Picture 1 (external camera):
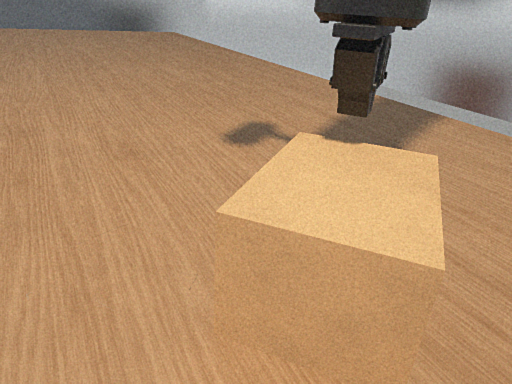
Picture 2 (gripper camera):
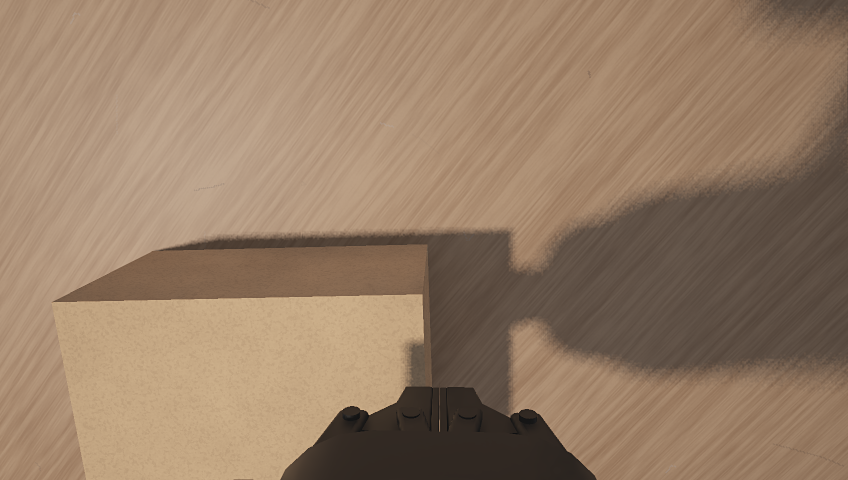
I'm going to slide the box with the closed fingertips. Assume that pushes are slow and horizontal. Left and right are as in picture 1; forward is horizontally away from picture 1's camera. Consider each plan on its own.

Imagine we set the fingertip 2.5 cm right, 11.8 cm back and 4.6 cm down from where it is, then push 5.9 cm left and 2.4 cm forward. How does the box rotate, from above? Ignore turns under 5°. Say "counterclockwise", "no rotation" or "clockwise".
clockwise

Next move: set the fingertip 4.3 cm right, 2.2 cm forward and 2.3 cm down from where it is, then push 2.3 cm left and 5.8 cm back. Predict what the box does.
It slides, and turns clockwise by about 10° (seen from above).

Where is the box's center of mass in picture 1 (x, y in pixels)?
[338, 234]
